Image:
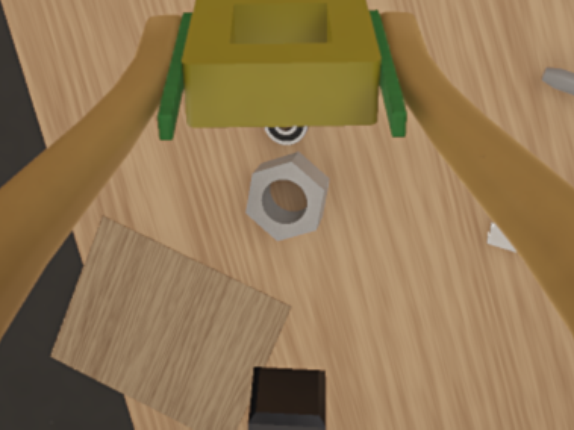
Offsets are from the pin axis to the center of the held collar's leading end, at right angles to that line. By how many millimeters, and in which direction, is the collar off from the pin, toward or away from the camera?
3.6 mm away from the camera
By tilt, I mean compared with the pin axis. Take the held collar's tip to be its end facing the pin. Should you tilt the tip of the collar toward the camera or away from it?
toward
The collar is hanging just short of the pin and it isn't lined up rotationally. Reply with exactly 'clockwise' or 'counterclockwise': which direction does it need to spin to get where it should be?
clockwise
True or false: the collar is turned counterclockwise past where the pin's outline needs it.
True
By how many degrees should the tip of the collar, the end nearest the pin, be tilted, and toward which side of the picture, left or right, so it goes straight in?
2° to the left
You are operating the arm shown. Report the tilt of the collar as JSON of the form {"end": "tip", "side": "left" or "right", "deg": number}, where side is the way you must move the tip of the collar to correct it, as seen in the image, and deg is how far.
{"end": "tip", "side": "left", "deg": 2}
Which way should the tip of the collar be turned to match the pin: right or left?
Left
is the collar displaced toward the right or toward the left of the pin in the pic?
toward the left
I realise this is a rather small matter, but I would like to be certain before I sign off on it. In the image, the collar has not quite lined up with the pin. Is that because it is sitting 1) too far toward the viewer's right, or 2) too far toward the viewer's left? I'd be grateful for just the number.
2
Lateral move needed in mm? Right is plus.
3.2 mm
